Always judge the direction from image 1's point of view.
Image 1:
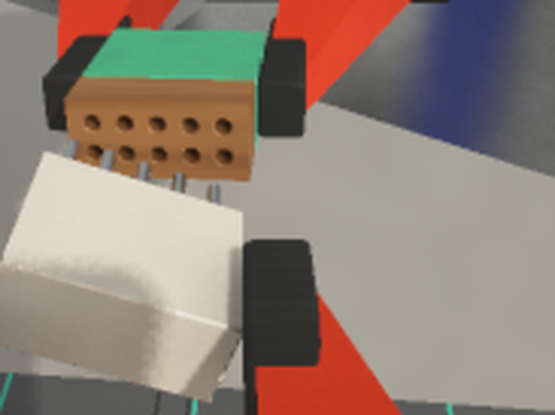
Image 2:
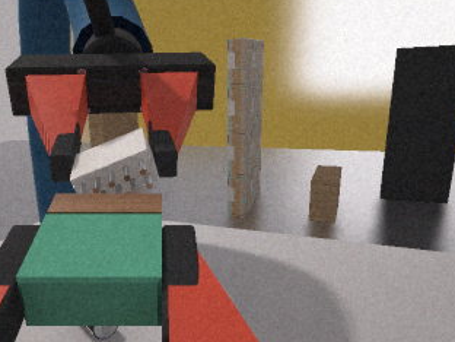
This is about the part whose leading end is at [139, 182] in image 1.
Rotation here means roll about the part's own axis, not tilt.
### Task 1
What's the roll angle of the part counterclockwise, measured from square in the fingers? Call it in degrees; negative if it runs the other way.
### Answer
-21

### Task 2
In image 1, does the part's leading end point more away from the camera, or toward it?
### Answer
Away
